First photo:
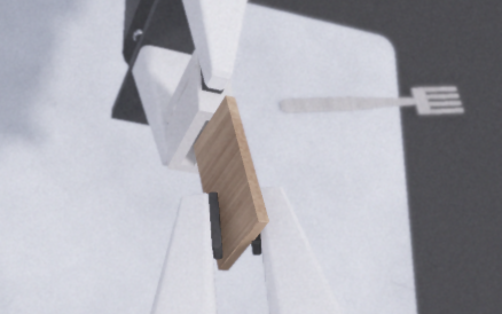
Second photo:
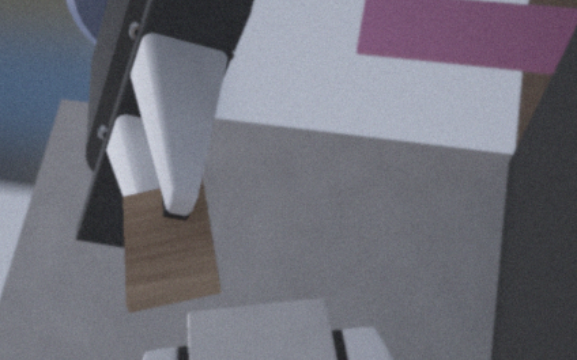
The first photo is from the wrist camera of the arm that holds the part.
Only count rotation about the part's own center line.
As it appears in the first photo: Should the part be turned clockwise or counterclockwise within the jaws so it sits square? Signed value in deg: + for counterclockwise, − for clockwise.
30
